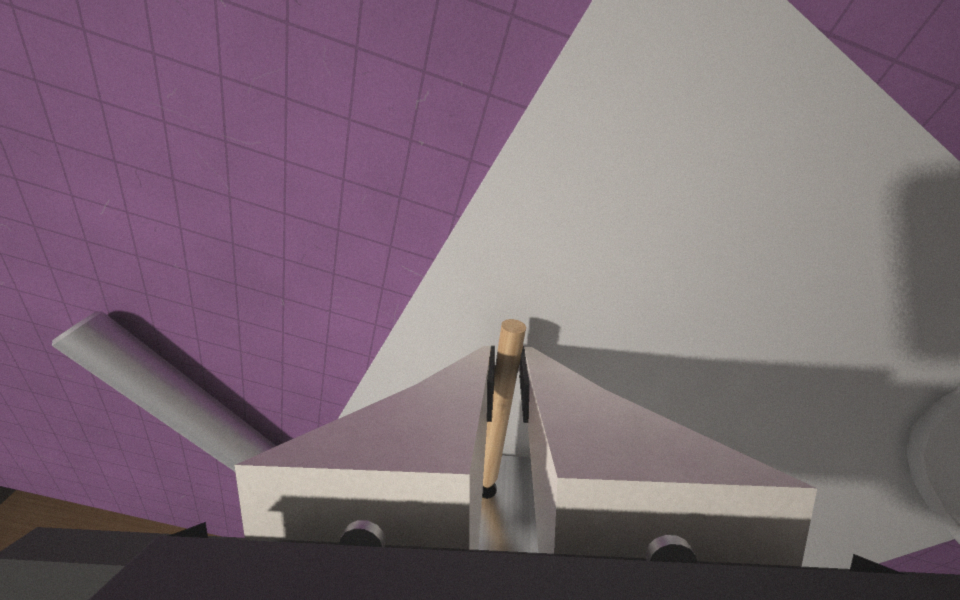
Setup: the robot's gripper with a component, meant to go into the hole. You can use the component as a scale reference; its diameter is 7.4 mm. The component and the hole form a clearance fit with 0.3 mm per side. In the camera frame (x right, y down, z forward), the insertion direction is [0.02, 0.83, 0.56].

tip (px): [487, 482]
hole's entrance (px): [486, 488]
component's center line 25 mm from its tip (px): [494, 438]
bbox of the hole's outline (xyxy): [476, 479, 497, 498]
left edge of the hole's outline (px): [476, 488]
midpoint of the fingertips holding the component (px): [507, 361]
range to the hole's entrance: 17.2 cm
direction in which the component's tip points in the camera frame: [-0.10, 0.86, 0.50]
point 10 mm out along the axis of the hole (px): [486, 474]

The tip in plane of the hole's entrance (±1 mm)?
no
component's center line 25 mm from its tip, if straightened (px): [486, 442]
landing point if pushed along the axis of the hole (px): [487, 488]
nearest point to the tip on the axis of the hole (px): [486, 483]

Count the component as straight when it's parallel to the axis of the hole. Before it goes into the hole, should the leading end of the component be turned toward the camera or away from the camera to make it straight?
away

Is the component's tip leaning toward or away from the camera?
It's leaning toward the camera.

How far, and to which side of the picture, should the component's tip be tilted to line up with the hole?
7.0° to the right

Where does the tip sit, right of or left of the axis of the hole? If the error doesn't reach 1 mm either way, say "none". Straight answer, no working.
none

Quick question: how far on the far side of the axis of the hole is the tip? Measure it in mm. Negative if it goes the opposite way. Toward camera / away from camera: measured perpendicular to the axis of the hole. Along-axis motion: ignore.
+0.2
